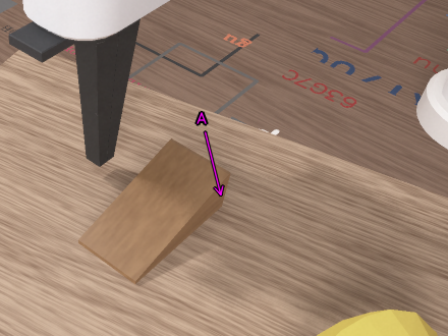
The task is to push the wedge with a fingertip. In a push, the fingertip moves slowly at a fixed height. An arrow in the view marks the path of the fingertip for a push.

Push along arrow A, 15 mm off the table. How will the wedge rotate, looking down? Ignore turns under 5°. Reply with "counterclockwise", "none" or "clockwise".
clockwise
